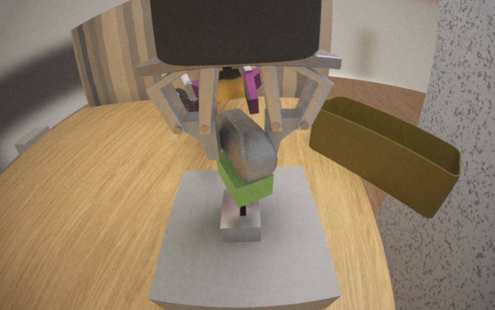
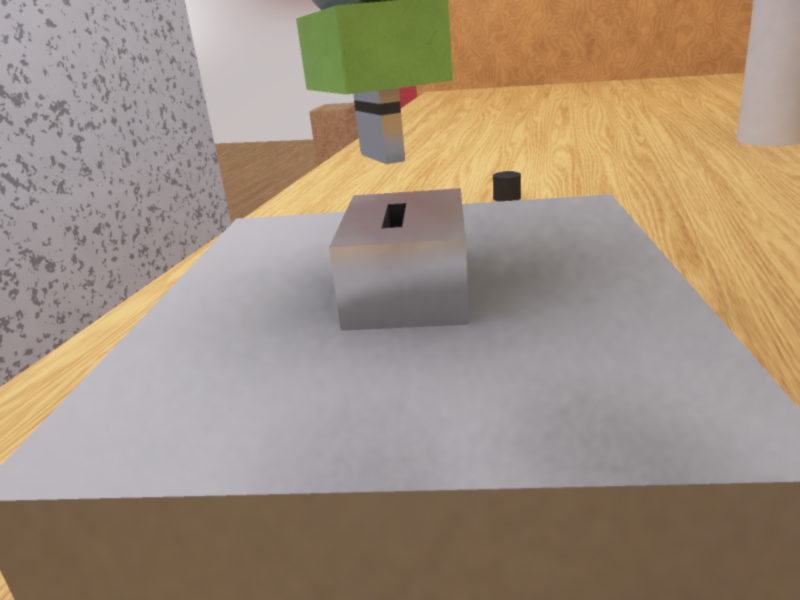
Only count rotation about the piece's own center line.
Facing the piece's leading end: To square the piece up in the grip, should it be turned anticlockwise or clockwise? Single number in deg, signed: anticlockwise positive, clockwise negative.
25

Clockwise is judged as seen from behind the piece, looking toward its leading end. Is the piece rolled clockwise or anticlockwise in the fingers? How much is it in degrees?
25° anticlockwise

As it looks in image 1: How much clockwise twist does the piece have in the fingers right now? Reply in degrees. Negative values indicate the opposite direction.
-25
